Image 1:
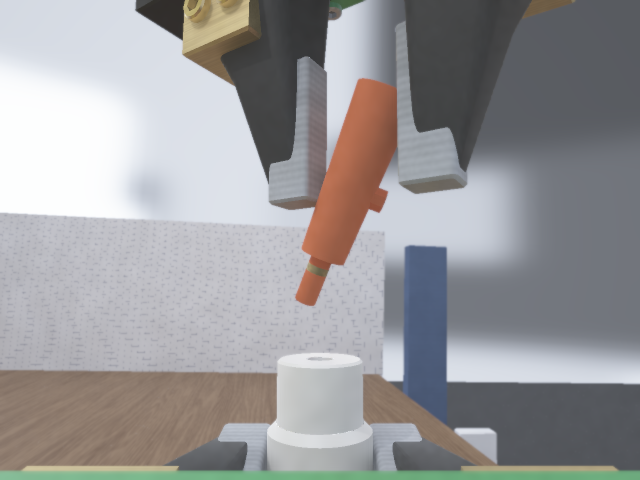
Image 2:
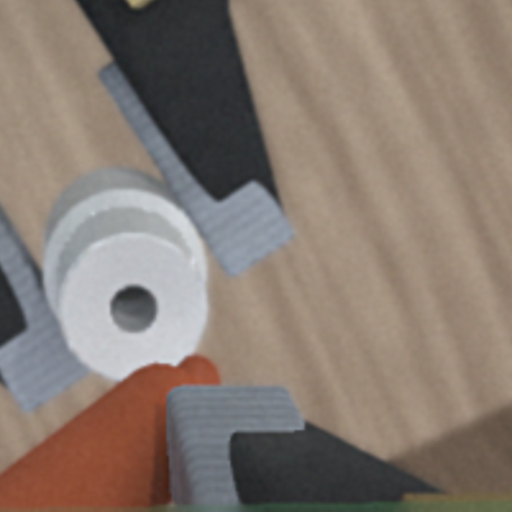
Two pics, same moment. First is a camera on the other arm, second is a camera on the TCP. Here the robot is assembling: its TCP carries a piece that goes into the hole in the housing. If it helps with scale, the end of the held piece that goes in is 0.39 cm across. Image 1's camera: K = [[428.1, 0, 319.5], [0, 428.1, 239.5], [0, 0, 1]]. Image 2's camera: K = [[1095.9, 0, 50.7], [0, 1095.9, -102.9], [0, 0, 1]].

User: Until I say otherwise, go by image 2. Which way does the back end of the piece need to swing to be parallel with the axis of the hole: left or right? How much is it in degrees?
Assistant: 25° right
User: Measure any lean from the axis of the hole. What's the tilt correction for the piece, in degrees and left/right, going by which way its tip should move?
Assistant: 25° left
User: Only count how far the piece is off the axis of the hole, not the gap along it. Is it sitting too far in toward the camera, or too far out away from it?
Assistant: Too far out away from it
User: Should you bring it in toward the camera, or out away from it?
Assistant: In toward the camera
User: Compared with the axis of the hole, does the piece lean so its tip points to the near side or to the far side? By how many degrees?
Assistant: 9° to the far side
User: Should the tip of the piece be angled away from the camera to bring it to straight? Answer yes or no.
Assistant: no
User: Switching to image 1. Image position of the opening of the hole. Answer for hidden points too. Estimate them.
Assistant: (319, 358)
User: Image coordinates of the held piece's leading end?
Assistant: (304, 301)
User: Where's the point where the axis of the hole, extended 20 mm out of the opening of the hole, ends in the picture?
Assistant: (319, 240)
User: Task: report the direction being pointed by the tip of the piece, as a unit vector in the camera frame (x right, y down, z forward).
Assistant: [-0.36, 0.92, 0.15]
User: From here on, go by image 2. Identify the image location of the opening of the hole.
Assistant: (133, 309)
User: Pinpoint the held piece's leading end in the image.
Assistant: (199, 376)
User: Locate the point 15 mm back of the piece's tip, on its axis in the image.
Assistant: (134, 446)
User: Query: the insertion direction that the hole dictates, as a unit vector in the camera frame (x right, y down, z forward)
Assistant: [0.00, 0.03, 1.00]
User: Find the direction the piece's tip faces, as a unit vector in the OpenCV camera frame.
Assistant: [0.44, 0.05, 0.90]
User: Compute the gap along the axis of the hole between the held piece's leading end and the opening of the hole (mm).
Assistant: 9.4
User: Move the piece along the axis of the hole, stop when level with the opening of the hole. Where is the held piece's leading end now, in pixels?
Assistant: (185, 336)
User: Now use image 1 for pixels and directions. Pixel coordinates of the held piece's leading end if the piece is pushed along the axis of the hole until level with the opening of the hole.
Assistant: (304, 354)
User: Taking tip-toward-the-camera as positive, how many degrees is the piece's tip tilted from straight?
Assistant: -17 degrees
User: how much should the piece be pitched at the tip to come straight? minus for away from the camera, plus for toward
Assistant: +17°
